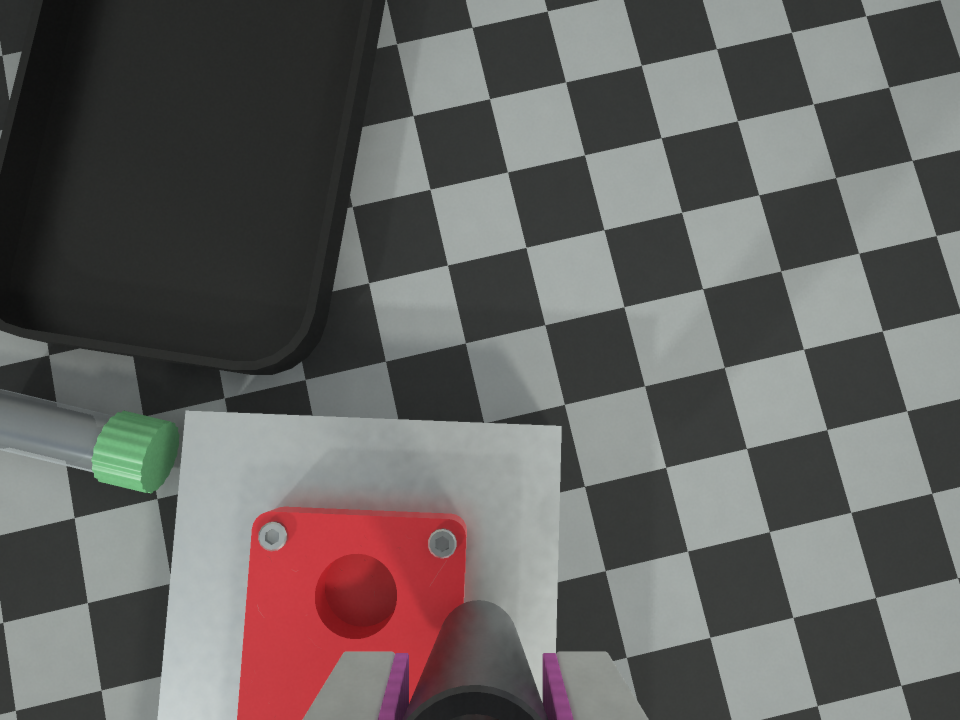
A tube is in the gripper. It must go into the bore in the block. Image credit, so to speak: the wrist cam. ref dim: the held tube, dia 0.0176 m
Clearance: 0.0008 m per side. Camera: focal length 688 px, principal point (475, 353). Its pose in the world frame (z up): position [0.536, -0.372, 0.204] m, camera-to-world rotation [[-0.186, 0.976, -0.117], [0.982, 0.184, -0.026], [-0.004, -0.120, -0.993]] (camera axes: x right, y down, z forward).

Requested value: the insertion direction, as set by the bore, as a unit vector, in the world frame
[0.00, 0.00, -1.00]
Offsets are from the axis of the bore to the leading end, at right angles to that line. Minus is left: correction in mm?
-28.6 mm
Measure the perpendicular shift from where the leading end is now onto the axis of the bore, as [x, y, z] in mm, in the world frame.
[-2.6, -29.6, 0.0]
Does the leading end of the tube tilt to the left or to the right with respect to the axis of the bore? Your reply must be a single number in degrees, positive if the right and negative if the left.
0
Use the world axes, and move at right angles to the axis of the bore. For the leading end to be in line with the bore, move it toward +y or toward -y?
-y
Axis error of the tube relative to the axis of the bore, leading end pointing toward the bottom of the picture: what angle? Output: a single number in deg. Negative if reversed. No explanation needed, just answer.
8
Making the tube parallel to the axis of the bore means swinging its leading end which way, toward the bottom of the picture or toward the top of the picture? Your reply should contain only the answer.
up
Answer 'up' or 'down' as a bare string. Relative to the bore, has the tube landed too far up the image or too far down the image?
down
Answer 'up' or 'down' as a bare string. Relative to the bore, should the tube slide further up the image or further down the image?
up
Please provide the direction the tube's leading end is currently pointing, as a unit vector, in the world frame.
[0.13, 0.03, -0.99]
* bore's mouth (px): (355, 596)
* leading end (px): (478, 642)
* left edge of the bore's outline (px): (314, 596)
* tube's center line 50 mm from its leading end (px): (477, 694)
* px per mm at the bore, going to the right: 4.3
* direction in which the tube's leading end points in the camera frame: [0.01, 0.25, 0.97]
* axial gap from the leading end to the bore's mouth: 7.7 mm
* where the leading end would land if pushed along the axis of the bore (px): (478, 632)
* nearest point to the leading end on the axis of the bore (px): (349, 604)
